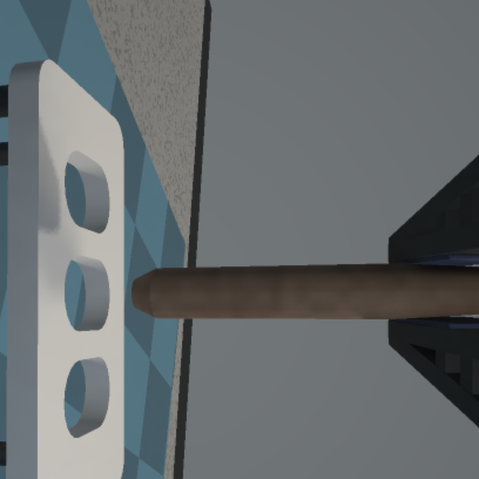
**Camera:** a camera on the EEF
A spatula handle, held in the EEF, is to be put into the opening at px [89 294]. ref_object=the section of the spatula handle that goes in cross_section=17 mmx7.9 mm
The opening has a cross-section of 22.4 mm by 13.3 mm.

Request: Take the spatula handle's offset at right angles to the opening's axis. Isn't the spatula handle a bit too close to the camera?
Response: Yes
